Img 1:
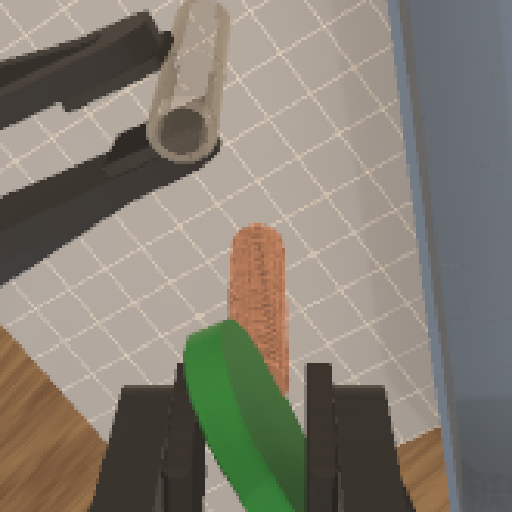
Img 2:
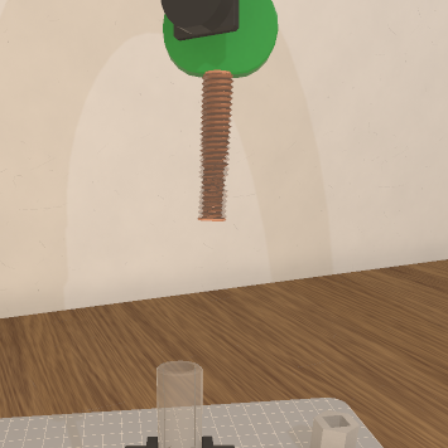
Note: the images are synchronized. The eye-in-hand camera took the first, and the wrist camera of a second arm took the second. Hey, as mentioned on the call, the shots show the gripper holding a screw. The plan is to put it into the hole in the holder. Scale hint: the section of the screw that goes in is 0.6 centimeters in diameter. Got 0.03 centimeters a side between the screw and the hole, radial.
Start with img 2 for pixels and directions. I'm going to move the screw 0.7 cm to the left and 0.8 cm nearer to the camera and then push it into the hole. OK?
No. Swing the screw's rear end 2 degrees to the left, pivoting on its tip. Then make that move, and push it straight in.
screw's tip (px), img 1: (257, 247)
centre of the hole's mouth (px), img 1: (182, 131)
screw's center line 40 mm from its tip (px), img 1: (255, 486)
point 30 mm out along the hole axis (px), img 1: (163, 233)
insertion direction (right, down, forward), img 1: [0.02, -0.39, 0.92]
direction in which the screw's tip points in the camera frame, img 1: [0.01, -0.42, 0.91]
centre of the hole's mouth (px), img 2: (179, 366)
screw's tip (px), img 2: (211, 220)
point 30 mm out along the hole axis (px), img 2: (177, 213)
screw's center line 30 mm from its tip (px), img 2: (219, 50)
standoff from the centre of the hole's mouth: 2.8 cm
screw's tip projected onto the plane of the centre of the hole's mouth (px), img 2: (210, 355)
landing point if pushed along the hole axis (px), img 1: (260, 148)
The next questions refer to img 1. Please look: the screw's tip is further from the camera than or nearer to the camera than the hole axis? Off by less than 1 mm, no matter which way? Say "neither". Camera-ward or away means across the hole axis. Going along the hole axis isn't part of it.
further
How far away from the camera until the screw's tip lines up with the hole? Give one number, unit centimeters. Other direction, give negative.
-0.1
